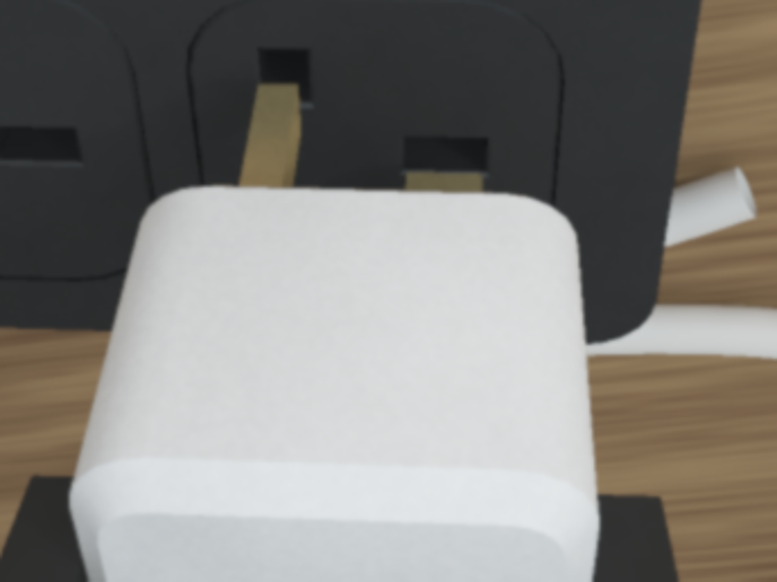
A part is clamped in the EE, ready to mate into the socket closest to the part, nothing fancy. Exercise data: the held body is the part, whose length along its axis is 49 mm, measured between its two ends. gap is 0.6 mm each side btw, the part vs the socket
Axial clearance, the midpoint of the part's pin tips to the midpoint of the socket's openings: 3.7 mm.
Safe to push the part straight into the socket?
Yes. It's lined up and straight, so push it straight in.
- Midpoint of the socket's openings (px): (376, 155)
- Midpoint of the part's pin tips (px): (374, 181)
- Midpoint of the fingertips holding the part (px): (345, 534)
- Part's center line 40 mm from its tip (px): (345, 532)
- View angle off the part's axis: 46.5°
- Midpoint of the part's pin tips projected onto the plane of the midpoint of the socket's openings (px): (376, 156)
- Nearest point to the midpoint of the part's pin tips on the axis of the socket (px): (374, 179)
